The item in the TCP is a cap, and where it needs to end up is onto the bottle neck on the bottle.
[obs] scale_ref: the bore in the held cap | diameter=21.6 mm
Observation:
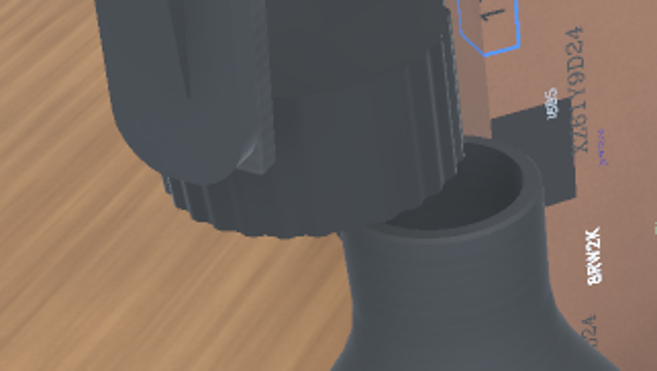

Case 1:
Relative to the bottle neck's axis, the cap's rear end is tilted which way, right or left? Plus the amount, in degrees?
0°
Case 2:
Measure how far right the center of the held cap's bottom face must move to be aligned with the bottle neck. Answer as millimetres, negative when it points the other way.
10.9
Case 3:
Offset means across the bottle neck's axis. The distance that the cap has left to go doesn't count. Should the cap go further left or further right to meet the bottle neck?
right
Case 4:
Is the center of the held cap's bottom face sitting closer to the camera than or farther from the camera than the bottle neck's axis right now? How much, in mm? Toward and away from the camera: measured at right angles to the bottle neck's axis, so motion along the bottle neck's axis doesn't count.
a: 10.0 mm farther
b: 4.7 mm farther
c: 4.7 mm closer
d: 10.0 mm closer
c
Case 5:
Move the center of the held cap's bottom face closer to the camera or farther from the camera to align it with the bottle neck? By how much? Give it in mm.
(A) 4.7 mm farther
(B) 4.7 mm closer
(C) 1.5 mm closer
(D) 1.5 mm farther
A
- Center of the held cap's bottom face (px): (316, 157)
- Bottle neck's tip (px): (439, 183)
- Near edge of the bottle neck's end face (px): (450, 236)
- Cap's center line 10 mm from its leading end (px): (299, 58)
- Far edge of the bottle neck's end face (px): (430, 135)
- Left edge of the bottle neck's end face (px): (339, 195)
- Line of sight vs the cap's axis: 60°
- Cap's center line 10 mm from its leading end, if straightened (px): (299, 58)
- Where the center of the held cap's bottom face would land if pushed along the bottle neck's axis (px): (327, 223)
